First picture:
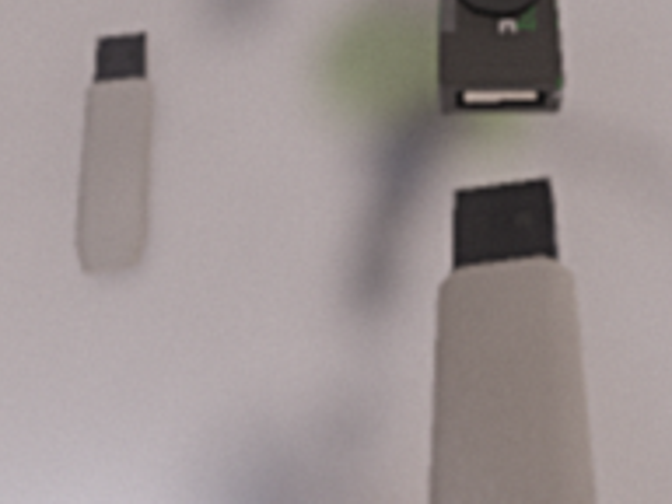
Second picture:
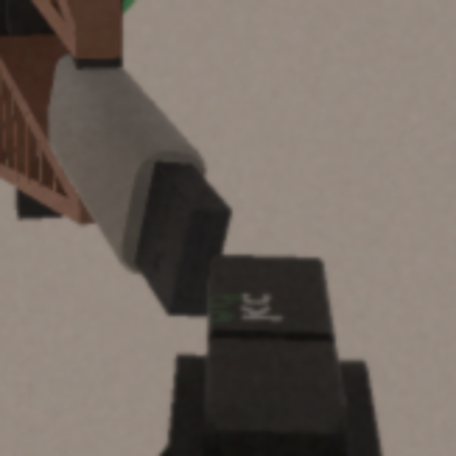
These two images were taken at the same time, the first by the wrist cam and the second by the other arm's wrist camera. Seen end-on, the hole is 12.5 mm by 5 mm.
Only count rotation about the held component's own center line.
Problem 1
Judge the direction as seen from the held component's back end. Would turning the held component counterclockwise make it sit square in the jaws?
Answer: no
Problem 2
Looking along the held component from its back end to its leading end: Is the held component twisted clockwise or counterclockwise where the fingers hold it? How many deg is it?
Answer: 11° counterclockwise
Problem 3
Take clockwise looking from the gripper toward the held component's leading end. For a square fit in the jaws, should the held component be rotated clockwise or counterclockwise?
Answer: clockwise
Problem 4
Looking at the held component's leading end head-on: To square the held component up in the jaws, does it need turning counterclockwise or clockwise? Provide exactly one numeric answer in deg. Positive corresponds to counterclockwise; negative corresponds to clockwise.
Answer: +11
